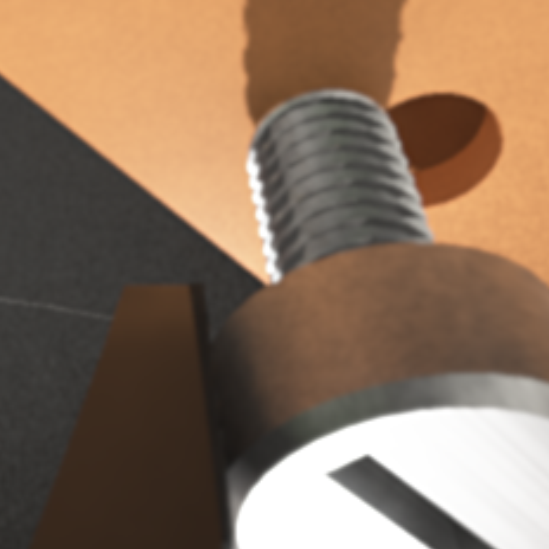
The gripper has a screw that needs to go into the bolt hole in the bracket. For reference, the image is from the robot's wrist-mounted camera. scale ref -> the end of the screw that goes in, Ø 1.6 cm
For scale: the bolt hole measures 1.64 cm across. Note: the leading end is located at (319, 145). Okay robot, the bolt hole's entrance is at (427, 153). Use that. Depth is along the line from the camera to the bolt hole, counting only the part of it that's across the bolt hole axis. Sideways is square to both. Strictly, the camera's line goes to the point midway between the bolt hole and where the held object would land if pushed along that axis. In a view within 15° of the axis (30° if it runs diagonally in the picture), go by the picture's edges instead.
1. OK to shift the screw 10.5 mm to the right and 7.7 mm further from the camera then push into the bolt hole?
Yes. It's already straight, so go ahead.
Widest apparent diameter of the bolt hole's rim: 155 px
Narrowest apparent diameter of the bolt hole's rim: 111 px
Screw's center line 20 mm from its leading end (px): (356, 281)
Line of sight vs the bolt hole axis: 42 degrees
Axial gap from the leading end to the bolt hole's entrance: 2.3 mm
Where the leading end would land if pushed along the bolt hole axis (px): (316, 131)
